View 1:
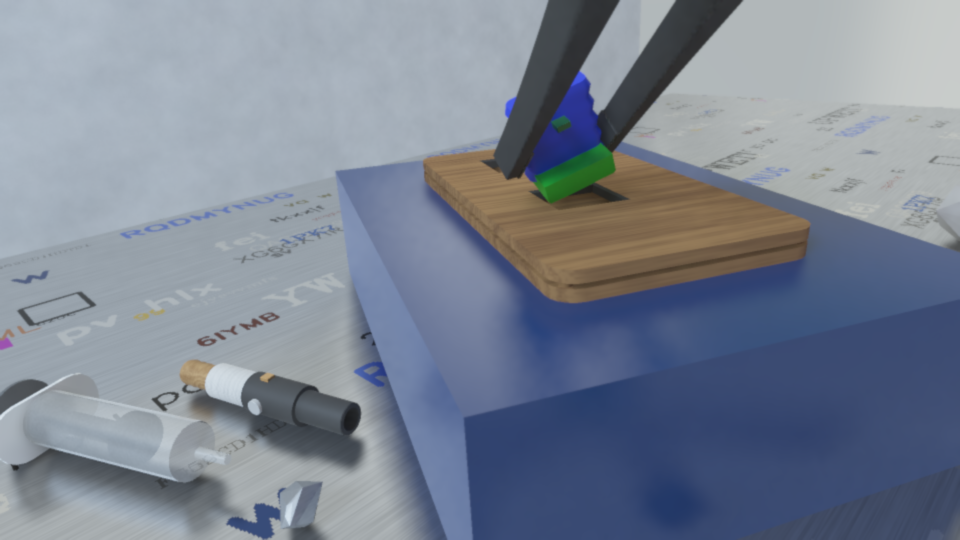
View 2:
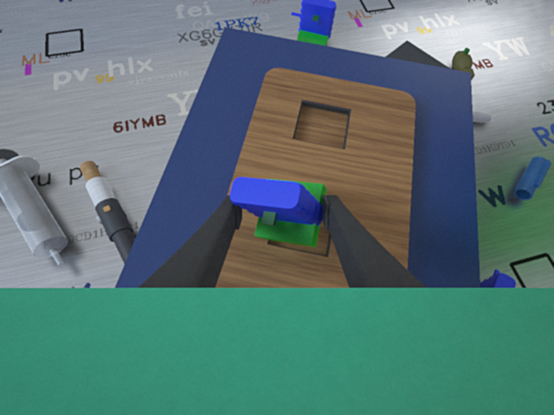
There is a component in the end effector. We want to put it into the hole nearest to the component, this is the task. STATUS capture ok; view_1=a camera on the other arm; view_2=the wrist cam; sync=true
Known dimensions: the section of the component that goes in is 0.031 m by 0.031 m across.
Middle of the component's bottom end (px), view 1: (567, 172)
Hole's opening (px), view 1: (577, 195)
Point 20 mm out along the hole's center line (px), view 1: (577, 150)
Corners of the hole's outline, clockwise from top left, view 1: (530, 191), (592, 182), (627, 199), (559, 209)
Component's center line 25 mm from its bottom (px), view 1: (554, 123)
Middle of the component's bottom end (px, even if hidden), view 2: (294, 214)
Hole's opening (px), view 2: (303, 222)
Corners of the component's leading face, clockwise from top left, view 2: (274, 185), (326, 190), (315, 246), (263, 237)
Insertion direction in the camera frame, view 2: [-0.05, 0.44, 0.89]
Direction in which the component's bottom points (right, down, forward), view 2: [0.35, 0.26, 0.90]
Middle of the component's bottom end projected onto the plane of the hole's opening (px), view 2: (292, 223)
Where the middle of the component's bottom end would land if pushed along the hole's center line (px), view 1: (567, 197)

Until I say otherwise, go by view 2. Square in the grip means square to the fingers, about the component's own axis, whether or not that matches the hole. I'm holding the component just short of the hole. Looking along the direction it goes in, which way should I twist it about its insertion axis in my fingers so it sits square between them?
Counterclockwise

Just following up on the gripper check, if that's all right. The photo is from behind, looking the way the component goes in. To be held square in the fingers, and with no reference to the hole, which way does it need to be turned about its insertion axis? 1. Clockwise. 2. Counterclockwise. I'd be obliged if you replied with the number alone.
2

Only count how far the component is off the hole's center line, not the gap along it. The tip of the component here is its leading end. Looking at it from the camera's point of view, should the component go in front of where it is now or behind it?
behind

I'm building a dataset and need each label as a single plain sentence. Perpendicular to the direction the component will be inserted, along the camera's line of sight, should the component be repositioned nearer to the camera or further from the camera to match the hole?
It should be repositioned further from the camera.

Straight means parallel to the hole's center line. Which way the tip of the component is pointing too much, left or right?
It points too much to the right.

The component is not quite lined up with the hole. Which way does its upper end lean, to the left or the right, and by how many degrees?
To the left, 21°

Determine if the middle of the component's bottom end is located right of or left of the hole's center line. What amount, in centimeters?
Left, 0.6 cm

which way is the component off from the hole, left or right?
left

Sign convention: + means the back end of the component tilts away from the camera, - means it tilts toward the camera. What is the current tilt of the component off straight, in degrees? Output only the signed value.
-16
